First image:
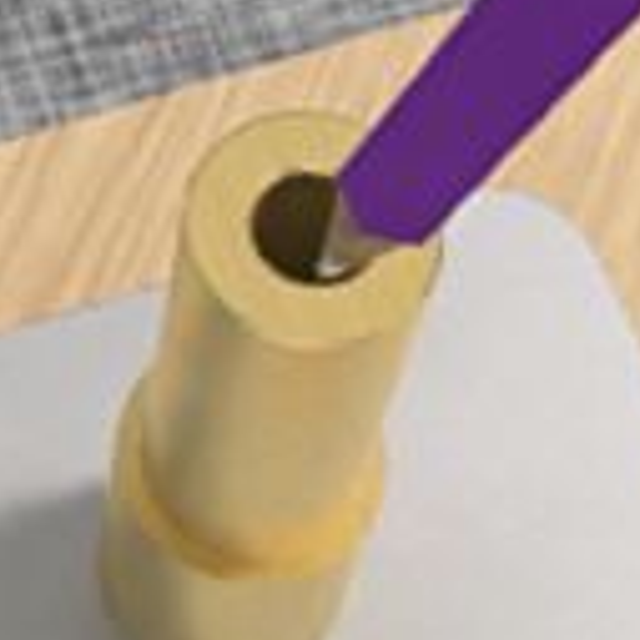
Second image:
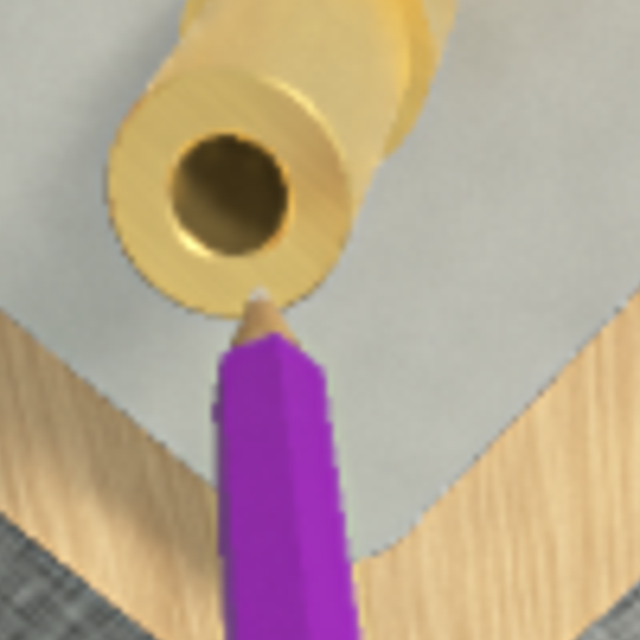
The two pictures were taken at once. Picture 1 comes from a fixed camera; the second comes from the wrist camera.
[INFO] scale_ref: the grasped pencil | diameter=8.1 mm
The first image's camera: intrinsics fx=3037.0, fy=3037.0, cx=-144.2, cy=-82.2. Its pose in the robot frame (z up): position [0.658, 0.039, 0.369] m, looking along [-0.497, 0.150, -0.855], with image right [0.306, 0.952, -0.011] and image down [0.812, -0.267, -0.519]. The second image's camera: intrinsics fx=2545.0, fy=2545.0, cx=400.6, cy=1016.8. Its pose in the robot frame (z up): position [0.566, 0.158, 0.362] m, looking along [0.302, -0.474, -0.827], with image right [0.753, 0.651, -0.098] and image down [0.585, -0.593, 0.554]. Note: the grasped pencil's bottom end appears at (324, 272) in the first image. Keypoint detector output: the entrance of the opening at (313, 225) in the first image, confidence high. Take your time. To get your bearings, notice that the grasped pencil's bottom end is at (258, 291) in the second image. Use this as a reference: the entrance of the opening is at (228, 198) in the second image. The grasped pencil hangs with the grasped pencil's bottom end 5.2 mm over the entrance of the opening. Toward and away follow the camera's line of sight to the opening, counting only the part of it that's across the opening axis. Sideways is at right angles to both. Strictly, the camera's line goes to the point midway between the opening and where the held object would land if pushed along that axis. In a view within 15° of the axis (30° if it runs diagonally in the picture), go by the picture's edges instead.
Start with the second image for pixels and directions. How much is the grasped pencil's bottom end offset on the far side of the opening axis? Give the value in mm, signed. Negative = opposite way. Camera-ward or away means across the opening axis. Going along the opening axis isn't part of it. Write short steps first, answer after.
The second image: leading end at (258, 291), opening at (228, 198)
The first image: leading end at (324, 272), opening at (313, 225)
Let g be the gap along the axis, d the offset away from the second image's camera, and s the offset to the right in the second image
s ≈ 5.0 mm
In the second image it looks 4.6 mm out along the axis: 0.32 g + 0.95 d - 0.04 s = 4.6
In the first image it looks -2.9 mm out along the axis: 0.45 g - 0.67 d - 0.59 s = -2.9
Solving: g = 5.1 mm, d = 3.3 mm
Answer: +3.3
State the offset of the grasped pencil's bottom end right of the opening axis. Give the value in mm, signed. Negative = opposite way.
+5.0
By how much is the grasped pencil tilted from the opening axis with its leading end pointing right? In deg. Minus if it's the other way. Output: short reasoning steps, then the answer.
Leading end at (258, 291)
50 mm back along its center line: (287, 605)
If it were straight, that would be at (133, 567)
The difference has a component of 155.1 px right
At about 17.43 px/mm, that's 155.1 / 17.43 = 8.9 mm
Its rear end leans asin(8.9 / 50) = 10° that way, so its leading end points left
Answer: -10
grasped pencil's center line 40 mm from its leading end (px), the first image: (504, 66)
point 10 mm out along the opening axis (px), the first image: (330, 162)
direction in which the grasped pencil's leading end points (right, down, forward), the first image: [-0.11, 0.40, 0.91]
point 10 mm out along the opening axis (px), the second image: (206, 238)
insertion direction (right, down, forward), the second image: [0.10, -0.55, 0.83]
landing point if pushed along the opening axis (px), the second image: (268, 269)
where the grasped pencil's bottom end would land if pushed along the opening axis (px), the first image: (316, 302)
